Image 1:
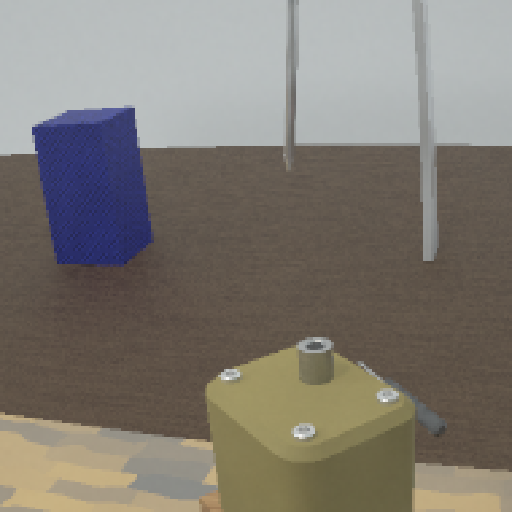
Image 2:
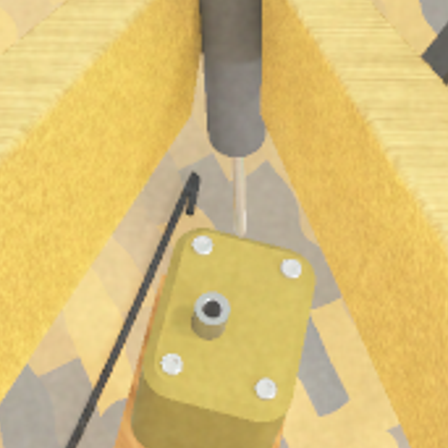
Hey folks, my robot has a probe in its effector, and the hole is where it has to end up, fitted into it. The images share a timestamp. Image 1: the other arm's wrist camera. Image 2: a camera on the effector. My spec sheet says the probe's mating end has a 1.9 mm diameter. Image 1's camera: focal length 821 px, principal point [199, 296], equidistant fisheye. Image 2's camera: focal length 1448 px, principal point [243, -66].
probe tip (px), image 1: [288, 171]
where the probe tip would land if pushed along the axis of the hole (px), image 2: [216, 321]
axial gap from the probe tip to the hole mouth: 33 mm
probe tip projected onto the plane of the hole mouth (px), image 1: [302, 342]
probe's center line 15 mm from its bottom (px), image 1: [291, 85]
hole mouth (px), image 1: [315, 345]
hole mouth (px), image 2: [212, 308]
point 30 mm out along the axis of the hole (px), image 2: [233, 233]
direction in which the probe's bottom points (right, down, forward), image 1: [-0.01, 0.95, 0.31]
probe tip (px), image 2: [240, 238]
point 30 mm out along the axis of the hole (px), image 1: [304, 190]

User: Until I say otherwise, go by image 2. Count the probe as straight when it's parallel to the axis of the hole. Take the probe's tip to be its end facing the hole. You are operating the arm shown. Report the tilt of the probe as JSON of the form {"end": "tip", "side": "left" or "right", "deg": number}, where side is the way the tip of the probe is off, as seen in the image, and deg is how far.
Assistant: {"end": "tip", "side": "right", "deg": 9}
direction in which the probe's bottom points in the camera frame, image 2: [0.02, 0.64, 0.76]

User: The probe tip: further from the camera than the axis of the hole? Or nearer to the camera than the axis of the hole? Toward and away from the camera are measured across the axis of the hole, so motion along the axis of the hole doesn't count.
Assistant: nearer

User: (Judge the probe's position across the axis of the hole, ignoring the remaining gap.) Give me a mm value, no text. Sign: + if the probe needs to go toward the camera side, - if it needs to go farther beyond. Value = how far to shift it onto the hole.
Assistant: -2
